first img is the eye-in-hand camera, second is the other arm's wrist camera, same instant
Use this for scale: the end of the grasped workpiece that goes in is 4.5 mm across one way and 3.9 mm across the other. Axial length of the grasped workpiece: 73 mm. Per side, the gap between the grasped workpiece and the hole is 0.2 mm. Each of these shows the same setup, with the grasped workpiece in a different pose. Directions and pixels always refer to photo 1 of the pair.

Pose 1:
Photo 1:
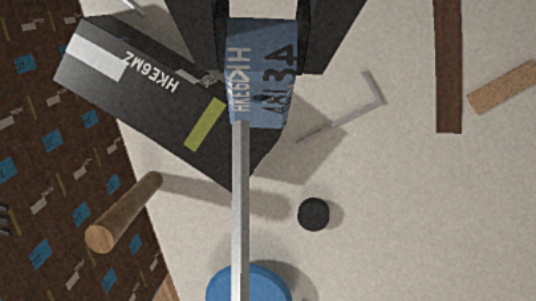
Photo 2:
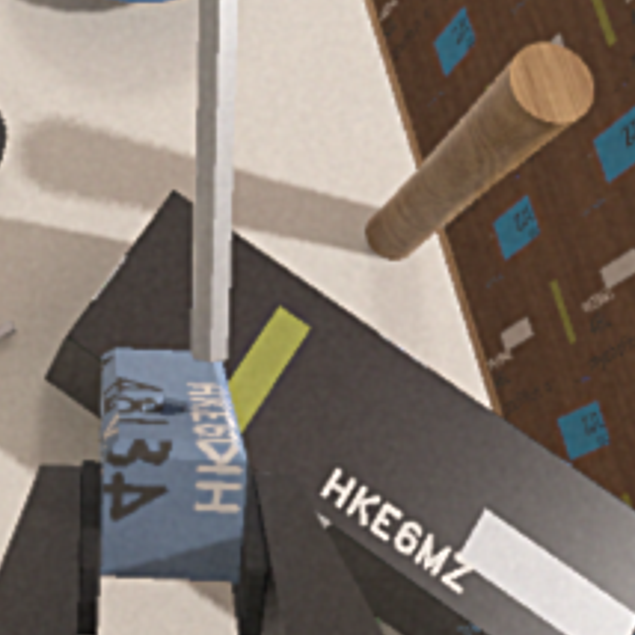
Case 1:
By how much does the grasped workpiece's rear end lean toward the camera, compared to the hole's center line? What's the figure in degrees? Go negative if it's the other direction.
2
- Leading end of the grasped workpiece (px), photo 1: (241,122)
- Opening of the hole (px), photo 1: (262,99)
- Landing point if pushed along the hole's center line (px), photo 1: (242,98)
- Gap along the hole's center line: 0.62 cm

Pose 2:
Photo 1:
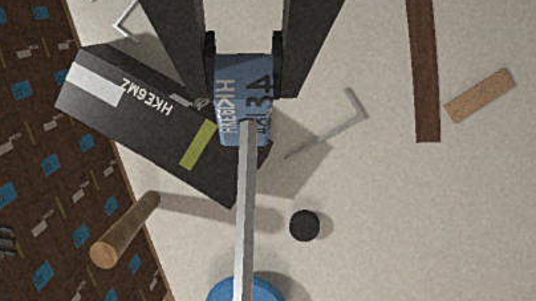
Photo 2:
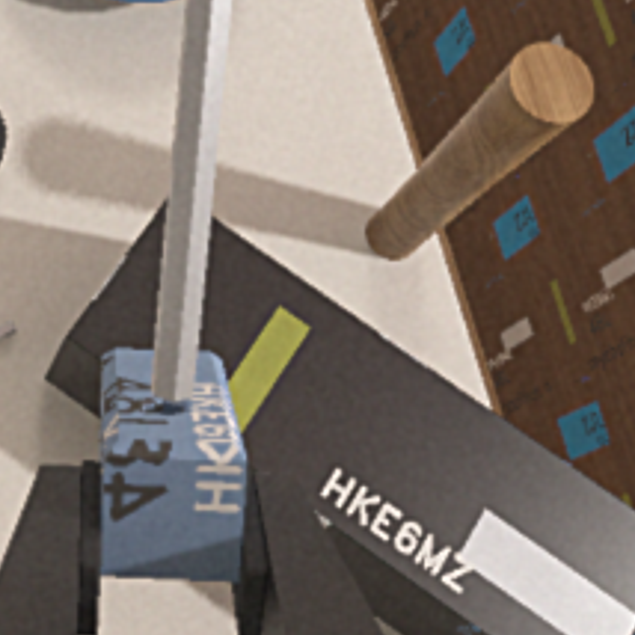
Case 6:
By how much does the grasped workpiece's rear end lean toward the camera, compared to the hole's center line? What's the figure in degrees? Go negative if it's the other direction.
0
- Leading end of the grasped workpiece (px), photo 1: (249,123)
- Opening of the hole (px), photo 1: (246,122)
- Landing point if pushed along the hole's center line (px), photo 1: (249,88)
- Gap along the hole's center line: 0.94 cm
